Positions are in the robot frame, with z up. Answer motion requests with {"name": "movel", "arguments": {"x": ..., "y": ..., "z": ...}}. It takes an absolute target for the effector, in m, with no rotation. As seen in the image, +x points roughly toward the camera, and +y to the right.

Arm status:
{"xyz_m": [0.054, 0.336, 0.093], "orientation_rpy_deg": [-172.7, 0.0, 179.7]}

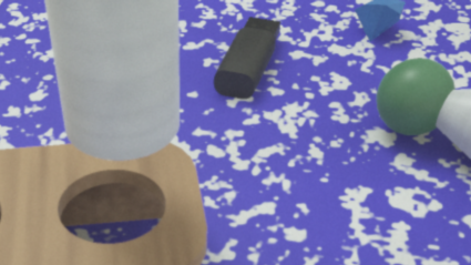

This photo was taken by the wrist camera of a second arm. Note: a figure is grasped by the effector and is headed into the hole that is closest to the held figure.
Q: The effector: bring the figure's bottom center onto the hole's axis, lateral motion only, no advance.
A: {"name": "movel", "arguments": {"x": 0.056, "y": 0.332, "z": 0.093}}
